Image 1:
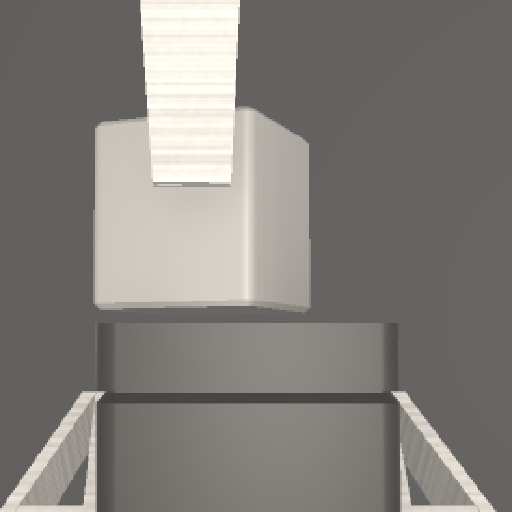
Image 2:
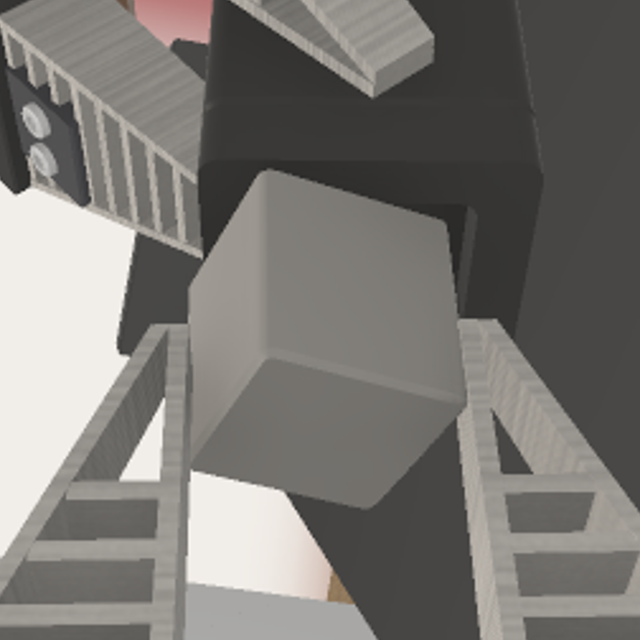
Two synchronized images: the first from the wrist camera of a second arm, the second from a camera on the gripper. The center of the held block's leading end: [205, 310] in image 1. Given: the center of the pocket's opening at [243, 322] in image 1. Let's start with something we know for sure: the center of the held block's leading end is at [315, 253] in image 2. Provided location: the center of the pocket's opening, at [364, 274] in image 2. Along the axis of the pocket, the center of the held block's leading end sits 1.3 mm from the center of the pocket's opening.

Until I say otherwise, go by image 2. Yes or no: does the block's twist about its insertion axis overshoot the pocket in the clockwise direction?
Yes

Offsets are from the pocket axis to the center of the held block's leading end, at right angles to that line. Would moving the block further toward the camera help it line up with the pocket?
No

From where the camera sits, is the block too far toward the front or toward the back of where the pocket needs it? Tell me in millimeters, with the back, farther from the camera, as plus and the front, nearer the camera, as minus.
-5 mm

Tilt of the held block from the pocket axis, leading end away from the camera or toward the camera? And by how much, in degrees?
0°

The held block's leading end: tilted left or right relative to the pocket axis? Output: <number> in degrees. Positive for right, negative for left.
-2

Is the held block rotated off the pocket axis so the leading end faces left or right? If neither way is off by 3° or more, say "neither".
neither

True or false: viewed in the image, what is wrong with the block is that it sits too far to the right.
False

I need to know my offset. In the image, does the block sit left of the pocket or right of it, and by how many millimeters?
Left of it, 5 mm

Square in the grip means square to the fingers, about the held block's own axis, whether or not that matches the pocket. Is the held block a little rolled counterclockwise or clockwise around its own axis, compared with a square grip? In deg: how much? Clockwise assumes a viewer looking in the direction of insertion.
Clockwise, 24°
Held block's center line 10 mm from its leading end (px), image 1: [205, 226]
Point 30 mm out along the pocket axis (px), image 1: [243, 79]
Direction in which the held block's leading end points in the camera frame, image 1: [0.00, 1.00, -0.07]
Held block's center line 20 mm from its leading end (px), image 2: [321, 426]
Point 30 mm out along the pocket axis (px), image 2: [371, 541]
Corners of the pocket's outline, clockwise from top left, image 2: [258, 201], [479, 204], [460, 338], [262, 336]
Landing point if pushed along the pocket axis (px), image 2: [315, 243]
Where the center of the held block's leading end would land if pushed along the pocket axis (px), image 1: [205, 322]

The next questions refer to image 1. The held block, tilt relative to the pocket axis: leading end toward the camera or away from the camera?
Toward
